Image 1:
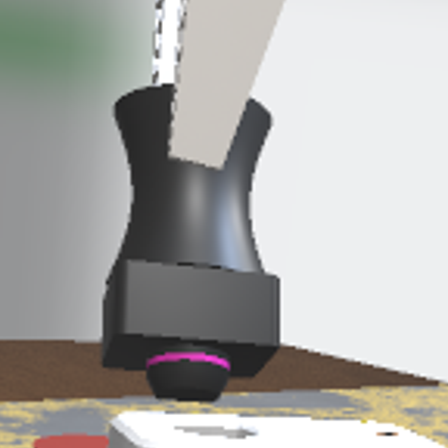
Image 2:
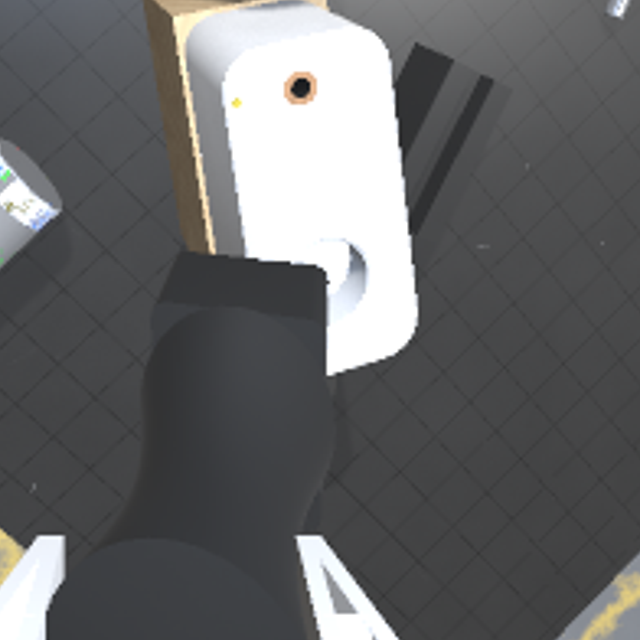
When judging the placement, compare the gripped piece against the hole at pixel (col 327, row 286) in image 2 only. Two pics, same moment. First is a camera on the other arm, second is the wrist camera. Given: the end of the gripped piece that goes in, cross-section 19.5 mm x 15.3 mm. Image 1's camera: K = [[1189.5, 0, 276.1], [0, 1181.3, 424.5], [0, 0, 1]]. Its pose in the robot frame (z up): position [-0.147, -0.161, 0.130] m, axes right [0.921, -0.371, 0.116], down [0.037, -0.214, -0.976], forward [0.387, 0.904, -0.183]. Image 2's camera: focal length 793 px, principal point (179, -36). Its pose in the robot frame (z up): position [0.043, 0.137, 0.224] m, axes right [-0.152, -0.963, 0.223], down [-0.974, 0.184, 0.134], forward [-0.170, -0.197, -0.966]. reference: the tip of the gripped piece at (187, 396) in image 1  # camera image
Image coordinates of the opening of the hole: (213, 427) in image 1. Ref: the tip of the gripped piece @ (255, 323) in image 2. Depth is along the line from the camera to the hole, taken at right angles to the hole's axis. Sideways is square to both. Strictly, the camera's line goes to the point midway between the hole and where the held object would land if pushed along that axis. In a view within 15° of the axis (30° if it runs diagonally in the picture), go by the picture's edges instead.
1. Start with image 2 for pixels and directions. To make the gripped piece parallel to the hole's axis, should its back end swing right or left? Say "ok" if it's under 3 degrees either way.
Right

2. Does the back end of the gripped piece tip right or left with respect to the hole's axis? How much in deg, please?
Left, 22 degrees

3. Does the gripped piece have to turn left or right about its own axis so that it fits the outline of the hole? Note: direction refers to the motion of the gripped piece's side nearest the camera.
Left

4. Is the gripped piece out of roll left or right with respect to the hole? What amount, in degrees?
Right, 9 degrees
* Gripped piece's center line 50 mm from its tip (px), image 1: (191, 202)
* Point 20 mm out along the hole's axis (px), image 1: (223, 340)
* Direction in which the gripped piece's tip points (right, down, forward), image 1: [0.00, 0.97, -0.24]
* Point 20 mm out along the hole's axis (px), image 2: (370, 342)
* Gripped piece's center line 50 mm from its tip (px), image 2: (211, 528)
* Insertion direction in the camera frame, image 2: [-0.22, -0.13, 0.97]
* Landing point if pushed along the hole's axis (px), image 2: (249, 313)
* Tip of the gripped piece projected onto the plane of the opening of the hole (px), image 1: (185, 411)
